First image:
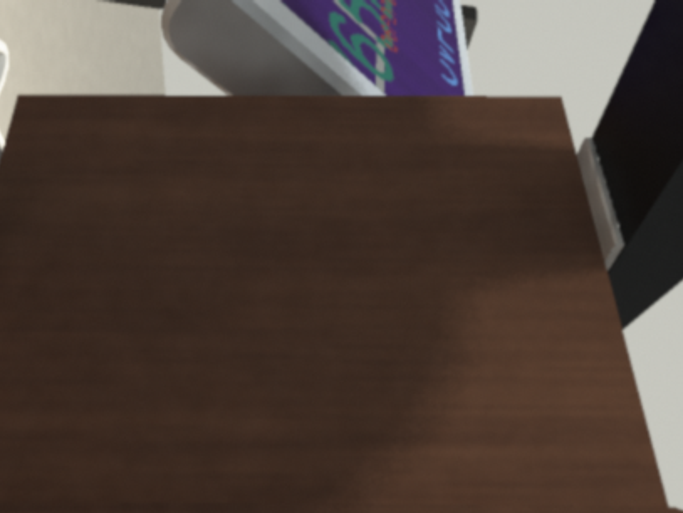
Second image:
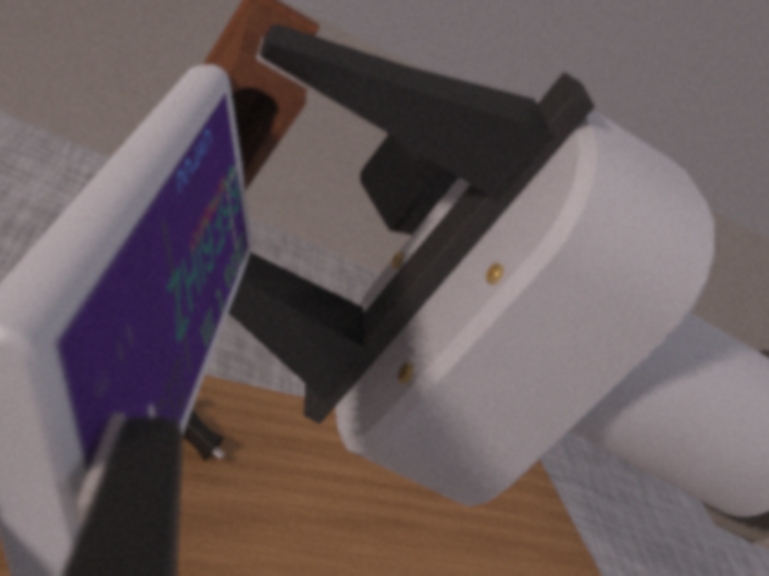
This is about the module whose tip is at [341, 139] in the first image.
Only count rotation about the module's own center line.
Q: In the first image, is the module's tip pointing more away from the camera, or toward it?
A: toward
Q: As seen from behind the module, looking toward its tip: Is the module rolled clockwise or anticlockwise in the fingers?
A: anticlockwise
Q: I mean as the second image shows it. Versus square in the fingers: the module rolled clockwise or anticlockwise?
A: anticlockwise
